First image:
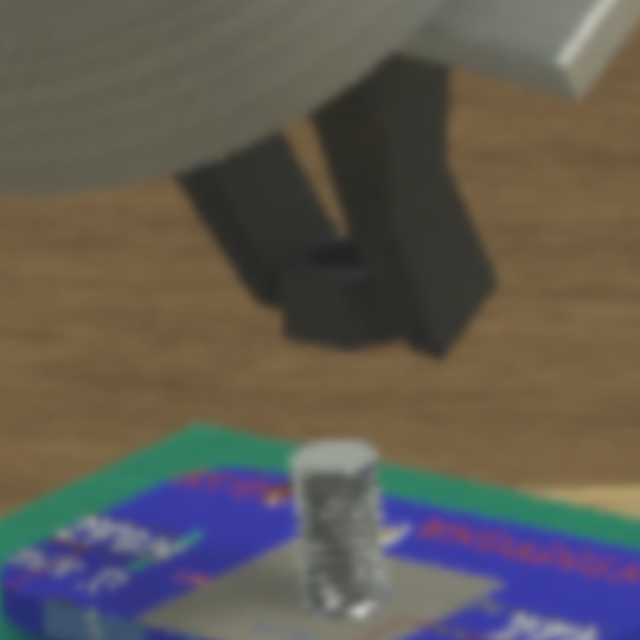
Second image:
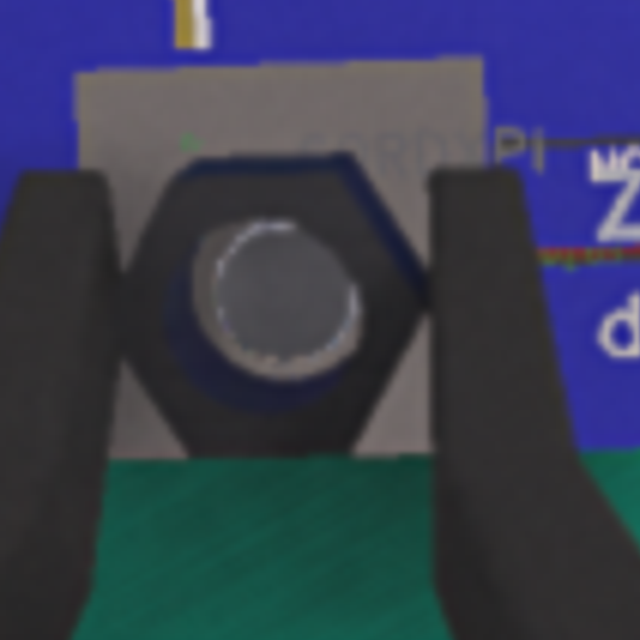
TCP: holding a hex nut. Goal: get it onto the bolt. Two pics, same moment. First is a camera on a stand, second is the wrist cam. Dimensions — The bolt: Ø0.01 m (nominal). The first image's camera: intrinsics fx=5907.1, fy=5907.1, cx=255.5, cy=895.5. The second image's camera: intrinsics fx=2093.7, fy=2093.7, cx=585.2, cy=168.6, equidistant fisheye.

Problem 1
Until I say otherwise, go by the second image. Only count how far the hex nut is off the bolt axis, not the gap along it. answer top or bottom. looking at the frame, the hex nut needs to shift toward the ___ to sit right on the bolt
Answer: bottom
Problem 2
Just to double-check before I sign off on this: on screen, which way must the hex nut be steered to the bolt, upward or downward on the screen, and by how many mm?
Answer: Downward, 3.5 mm
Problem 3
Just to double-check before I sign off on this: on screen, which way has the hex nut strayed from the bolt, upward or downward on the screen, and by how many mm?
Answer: Upward, 3.5 mm
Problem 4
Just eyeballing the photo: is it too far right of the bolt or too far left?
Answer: It's too far right.
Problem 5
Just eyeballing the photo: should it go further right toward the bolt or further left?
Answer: It should go further left.
